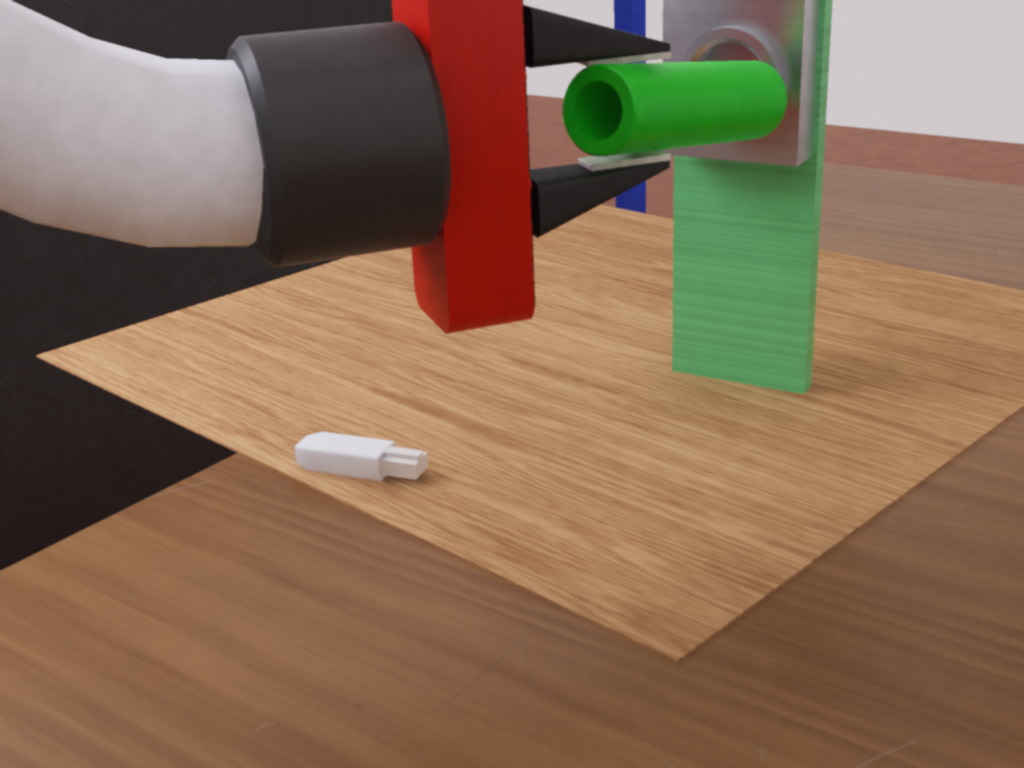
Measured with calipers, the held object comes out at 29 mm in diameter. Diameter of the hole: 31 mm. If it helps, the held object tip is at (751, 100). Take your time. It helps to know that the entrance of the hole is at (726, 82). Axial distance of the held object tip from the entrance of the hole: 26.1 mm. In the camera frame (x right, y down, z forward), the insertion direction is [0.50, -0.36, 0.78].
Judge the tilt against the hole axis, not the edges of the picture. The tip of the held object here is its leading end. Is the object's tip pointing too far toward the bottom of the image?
Yes
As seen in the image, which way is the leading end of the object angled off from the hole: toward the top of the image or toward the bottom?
bottom
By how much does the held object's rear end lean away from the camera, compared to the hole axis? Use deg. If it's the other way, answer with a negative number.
3
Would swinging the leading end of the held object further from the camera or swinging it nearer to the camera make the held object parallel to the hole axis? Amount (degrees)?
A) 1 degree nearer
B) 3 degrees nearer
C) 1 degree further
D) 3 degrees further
D
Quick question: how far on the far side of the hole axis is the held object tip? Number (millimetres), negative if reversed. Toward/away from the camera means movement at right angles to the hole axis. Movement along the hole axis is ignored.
-17.8
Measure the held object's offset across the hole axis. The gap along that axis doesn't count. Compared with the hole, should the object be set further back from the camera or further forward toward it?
Further back
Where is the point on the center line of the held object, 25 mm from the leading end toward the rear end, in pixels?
(719, 102)
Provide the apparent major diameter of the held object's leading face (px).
78
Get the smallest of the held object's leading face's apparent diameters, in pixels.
68
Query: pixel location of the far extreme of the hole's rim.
(694, 98)
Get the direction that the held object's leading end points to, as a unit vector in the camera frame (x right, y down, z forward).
[0.62, -0.20, 0.76]
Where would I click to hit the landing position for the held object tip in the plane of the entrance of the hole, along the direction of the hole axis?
(775, 87)
